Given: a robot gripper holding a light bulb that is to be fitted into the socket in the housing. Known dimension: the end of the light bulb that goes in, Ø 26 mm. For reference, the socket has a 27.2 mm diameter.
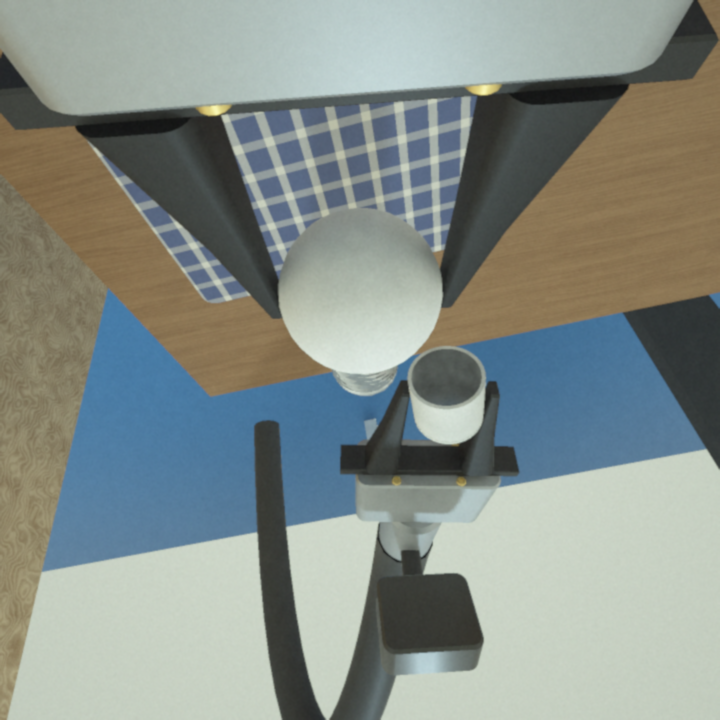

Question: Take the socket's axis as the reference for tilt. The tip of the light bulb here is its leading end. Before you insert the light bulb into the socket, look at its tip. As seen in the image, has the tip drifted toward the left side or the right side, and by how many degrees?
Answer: The left side, 7 degrees
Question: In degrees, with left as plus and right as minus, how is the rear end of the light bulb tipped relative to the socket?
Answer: -7°
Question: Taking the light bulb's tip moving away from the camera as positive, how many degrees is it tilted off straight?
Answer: 16°
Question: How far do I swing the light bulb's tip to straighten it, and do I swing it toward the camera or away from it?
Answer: 16°, toward the camera
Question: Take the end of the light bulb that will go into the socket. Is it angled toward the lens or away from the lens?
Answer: Away from the lens
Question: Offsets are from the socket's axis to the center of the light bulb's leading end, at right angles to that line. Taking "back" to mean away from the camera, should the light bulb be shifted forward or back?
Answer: forward
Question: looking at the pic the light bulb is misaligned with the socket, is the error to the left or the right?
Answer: to the left
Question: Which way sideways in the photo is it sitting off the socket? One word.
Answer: left
